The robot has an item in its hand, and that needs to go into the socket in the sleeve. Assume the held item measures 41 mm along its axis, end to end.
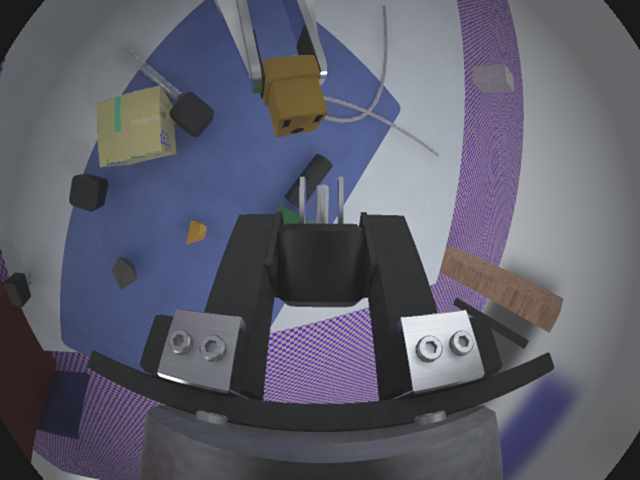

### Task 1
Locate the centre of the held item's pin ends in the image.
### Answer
(321, 181)

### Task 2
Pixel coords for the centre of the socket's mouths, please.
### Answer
(300, 125)

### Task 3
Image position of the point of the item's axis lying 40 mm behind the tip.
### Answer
(321, 292)

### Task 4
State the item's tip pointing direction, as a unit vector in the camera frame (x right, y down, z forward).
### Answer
[0.01, -1.00, -0.01]

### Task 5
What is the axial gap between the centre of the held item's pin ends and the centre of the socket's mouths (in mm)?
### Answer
26.1 mm

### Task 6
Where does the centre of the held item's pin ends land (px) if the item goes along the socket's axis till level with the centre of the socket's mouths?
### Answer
(304, 116)

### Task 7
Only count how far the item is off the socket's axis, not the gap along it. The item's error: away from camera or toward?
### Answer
Toward the camera.

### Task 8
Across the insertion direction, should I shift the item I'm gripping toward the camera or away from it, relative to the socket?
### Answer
I should shift it away from the camera.

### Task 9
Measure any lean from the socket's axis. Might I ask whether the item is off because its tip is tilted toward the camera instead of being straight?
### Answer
No

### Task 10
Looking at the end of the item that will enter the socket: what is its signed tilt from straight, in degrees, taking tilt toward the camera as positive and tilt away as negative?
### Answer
-10°

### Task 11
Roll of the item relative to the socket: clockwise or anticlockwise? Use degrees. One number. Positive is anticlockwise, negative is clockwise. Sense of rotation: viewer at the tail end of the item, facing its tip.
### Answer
16

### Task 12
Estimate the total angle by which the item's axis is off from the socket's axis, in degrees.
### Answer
18°
